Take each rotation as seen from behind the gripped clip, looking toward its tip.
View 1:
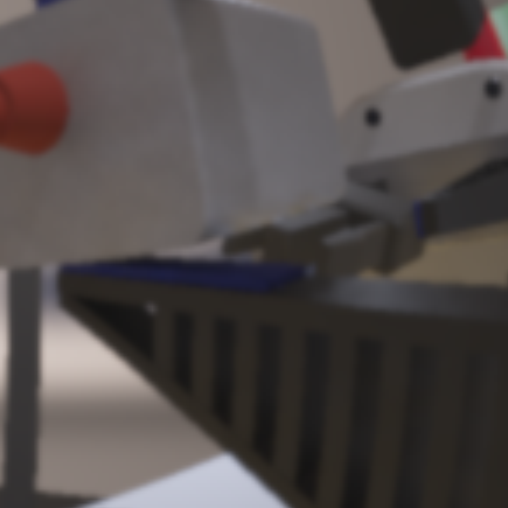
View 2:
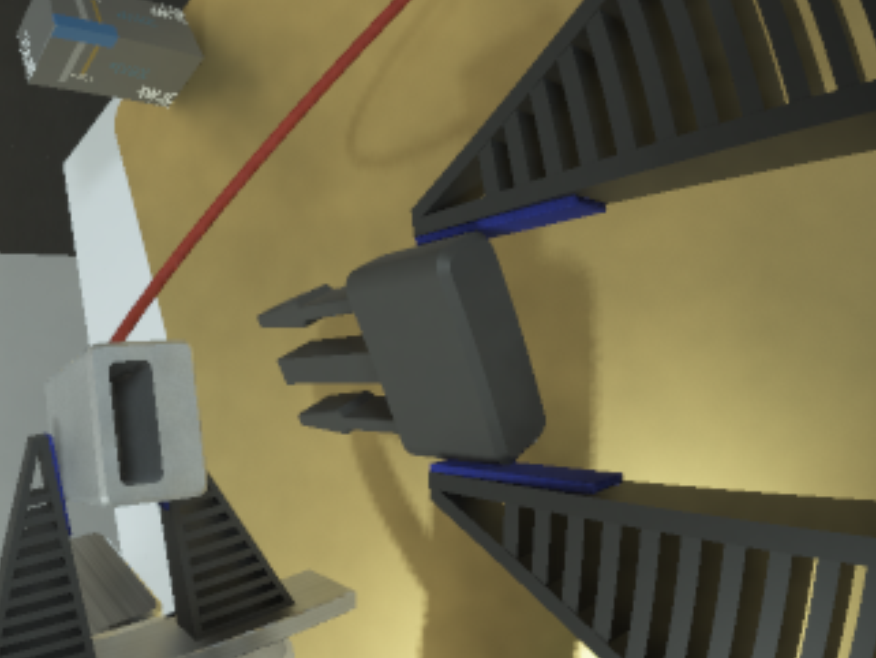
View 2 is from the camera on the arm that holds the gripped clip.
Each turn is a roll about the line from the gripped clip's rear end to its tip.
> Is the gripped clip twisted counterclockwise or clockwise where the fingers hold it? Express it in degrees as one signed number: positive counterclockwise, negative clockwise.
22

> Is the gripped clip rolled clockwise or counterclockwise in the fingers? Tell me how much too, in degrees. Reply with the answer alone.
22° counterclockwise
